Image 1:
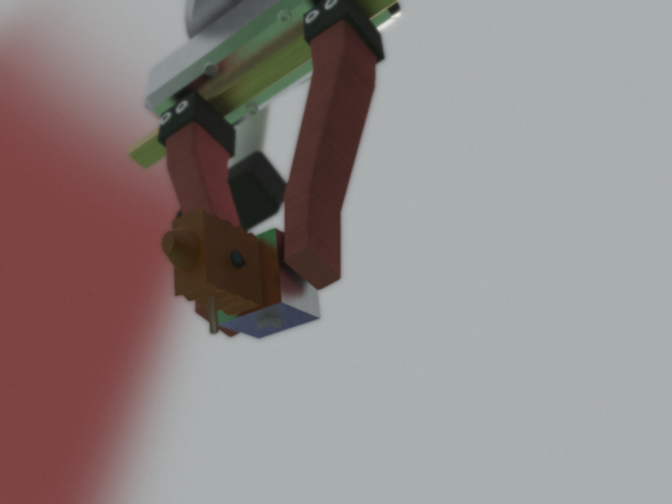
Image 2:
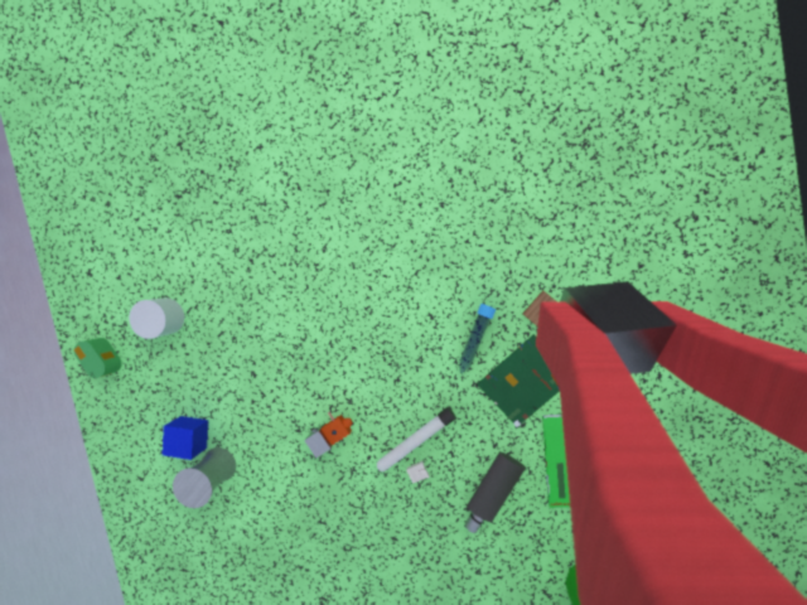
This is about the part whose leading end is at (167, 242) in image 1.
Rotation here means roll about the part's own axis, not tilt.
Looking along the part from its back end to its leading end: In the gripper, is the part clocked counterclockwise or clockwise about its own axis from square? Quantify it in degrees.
counterclockwise, 9°
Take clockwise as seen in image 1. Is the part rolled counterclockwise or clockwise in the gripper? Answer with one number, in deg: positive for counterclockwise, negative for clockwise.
-9
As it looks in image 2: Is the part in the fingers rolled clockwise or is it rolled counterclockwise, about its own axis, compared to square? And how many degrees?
counterclockwise, 9°
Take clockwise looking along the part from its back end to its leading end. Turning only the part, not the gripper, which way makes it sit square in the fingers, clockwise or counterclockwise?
clockwise
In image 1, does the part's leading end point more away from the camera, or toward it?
toward
